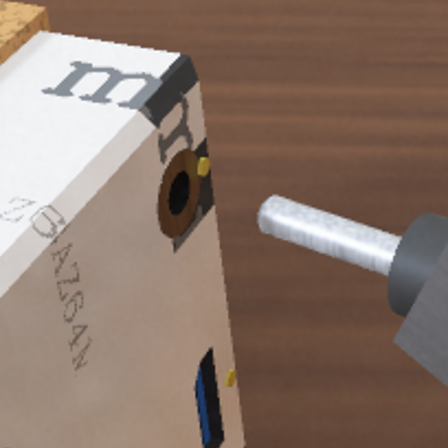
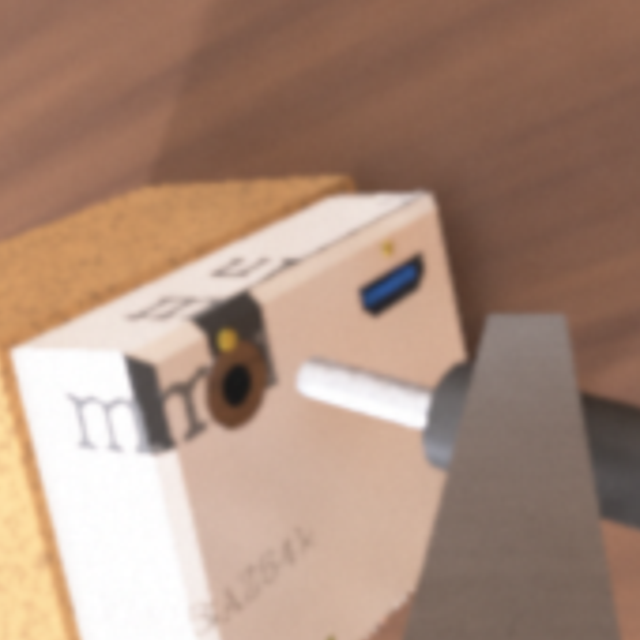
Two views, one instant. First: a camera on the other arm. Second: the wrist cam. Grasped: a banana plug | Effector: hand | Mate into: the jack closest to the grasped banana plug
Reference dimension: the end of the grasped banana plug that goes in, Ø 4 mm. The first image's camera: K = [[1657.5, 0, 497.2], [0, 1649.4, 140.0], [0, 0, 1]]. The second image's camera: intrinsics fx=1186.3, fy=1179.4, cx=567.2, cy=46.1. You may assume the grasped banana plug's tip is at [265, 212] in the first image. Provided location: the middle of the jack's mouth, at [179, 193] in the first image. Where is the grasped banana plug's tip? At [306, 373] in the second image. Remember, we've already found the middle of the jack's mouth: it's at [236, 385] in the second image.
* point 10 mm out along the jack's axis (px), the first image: [268, 210]
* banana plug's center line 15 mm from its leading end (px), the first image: [390, 255]
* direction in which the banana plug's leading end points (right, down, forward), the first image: [-0.87, -0.26, 0.42]
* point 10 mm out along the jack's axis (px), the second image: [308, 388]
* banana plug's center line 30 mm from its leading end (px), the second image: [560, 444]
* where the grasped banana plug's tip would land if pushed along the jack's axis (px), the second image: [242, 371]
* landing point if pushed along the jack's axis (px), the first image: [185, 197]
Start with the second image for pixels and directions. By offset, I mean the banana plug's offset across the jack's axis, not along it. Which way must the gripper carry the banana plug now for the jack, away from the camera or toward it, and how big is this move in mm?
Toward the camera, 0.6 mm.
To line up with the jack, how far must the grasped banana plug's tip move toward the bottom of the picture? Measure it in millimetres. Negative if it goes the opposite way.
1.5
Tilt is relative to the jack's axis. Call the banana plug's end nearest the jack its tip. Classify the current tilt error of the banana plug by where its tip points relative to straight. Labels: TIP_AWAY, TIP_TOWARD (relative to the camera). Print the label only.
TIP_TOWARD
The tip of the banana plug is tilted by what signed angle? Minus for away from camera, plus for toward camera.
+5°
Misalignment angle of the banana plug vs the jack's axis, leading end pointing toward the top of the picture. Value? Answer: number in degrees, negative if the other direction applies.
10
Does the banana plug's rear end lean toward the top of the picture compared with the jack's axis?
no
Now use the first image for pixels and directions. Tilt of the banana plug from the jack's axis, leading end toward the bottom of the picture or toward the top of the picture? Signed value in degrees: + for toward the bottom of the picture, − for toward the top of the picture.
-7
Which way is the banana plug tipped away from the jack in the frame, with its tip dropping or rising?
rising
